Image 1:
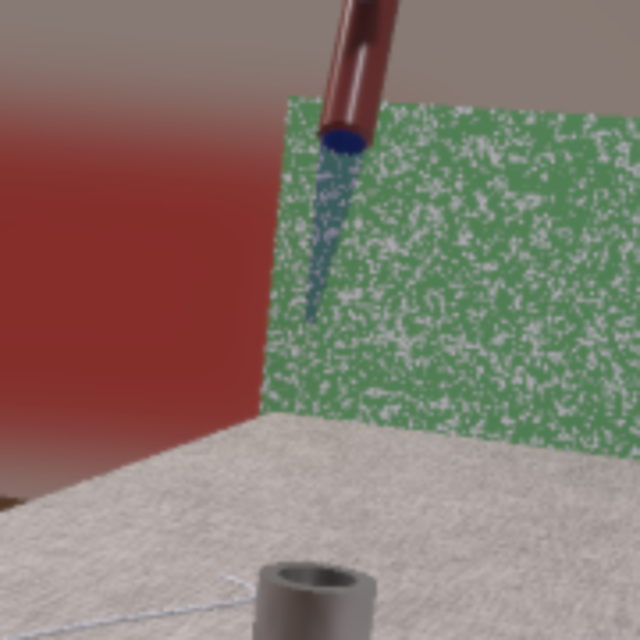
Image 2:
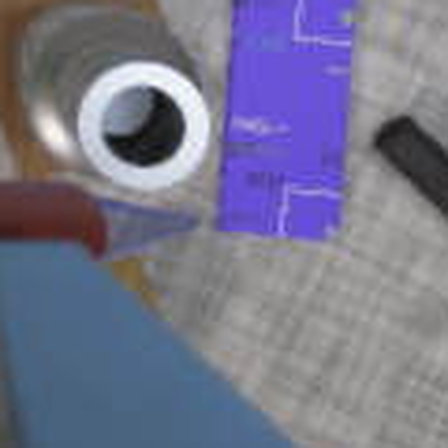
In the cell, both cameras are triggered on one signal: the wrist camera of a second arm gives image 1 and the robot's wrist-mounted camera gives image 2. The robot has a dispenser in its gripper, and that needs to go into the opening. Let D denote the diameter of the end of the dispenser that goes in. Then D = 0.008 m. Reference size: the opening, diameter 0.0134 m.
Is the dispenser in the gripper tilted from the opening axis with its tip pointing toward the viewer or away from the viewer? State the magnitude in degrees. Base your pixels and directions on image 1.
31.4° toward
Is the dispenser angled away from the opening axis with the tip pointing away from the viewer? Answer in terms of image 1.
no
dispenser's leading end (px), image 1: (309, 322)
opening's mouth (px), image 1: (317, 576)
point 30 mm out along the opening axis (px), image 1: (335, 400)
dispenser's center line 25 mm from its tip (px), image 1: (334, 190)
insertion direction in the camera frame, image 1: [-0.08, 0.98, 0.20]
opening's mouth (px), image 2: (143, 126)
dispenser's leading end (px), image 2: (192, 223)
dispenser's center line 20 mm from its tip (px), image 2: (125, 227)
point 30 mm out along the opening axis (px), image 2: (177, 159)
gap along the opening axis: 42.4 mm
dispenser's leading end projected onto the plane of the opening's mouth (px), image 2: (140, 160)
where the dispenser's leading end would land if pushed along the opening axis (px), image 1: (284, 573)
